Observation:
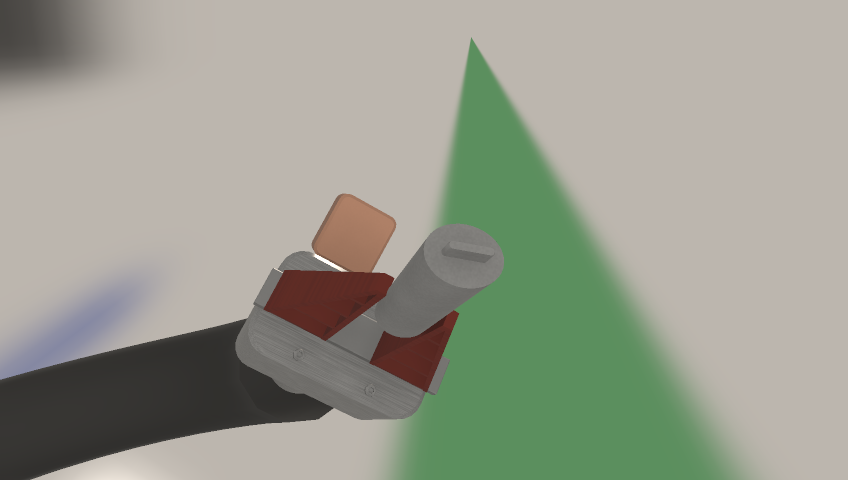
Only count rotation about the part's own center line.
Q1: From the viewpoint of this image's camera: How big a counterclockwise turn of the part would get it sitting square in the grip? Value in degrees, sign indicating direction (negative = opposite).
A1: -18
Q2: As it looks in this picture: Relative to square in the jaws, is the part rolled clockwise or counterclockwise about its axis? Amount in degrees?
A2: 18° counterclockwise
